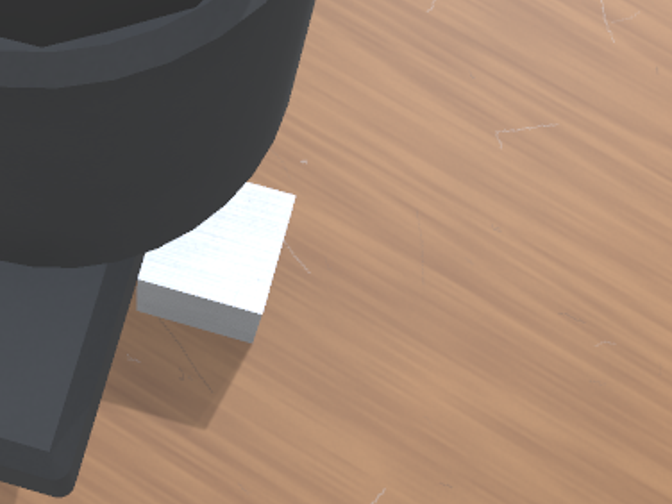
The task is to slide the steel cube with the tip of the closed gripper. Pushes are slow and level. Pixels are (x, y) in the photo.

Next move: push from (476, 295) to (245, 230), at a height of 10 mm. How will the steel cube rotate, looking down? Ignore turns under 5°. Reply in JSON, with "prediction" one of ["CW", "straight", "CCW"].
{"prediction": "CCW"}
